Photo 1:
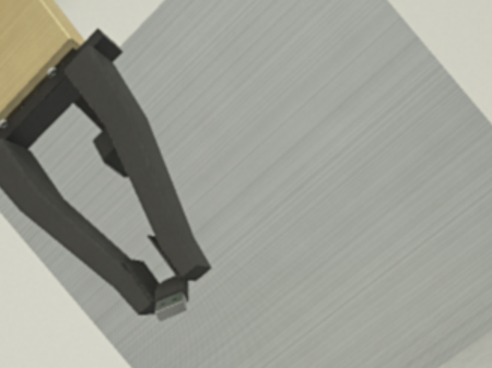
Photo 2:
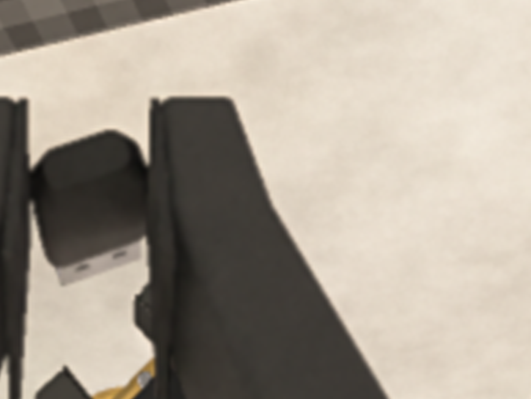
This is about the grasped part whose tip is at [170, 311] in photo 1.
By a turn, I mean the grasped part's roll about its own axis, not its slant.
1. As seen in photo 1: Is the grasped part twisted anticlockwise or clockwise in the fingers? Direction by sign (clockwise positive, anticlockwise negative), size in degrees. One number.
+18
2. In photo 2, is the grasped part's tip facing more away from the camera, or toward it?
Away
